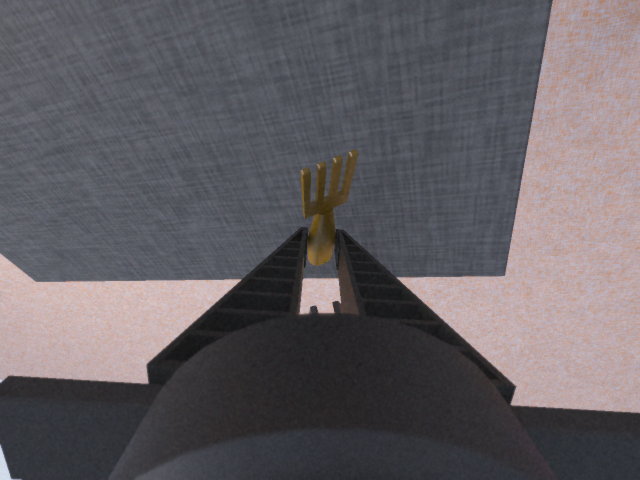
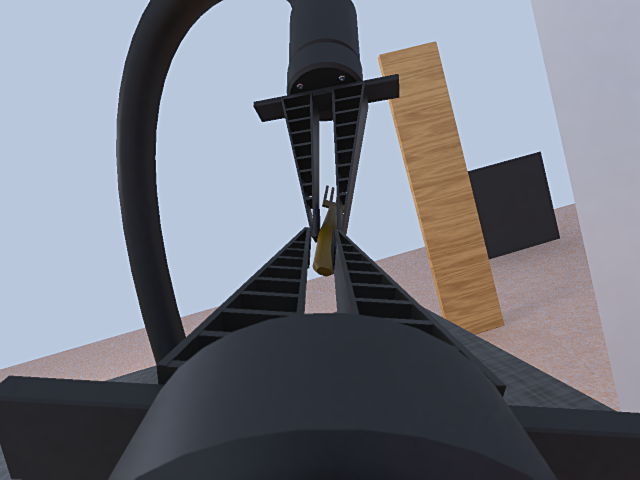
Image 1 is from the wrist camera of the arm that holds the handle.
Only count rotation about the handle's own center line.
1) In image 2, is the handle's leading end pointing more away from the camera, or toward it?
toward
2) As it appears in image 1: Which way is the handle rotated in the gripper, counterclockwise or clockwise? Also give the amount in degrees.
26° counterclockwise
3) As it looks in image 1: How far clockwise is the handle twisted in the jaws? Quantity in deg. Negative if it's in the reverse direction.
-26
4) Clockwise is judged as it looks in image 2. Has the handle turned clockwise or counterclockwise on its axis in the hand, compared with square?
clockwise
